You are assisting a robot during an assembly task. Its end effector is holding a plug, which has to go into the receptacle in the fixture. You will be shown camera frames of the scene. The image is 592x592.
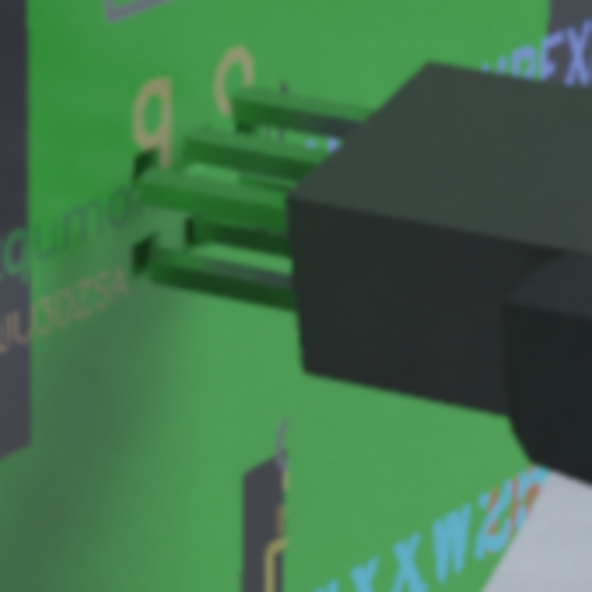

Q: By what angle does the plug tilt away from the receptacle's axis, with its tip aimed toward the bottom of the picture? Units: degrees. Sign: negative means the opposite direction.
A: +2
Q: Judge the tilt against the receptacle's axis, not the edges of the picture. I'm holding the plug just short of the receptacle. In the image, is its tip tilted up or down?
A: Down
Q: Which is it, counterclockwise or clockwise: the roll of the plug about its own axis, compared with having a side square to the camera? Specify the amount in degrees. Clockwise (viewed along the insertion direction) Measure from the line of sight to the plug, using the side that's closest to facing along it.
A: Counterclockwise, 33 deg
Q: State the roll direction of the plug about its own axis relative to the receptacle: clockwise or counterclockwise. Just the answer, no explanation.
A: Counterclockwise
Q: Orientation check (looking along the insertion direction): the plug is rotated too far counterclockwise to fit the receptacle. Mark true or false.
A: True
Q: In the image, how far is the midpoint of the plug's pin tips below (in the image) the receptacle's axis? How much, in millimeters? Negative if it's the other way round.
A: -1
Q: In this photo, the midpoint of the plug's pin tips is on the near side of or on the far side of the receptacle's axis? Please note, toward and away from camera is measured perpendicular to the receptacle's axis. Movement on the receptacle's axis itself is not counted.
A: Near side
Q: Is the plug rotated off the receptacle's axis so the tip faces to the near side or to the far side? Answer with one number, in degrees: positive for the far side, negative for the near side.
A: -4
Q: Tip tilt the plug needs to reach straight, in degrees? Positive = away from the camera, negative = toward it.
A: +4°
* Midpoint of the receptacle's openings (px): [197, 192]
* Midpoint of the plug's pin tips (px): [196, 183]
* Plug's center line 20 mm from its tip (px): [511, 244]
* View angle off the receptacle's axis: 57 deg
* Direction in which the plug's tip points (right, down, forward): [-0.85, -0.24, 0.47]
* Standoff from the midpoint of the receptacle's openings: 2 mm
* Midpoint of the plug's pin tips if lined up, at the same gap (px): [232, 201]
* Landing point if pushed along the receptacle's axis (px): [160, 175]
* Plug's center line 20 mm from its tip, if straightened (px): [497, 252]
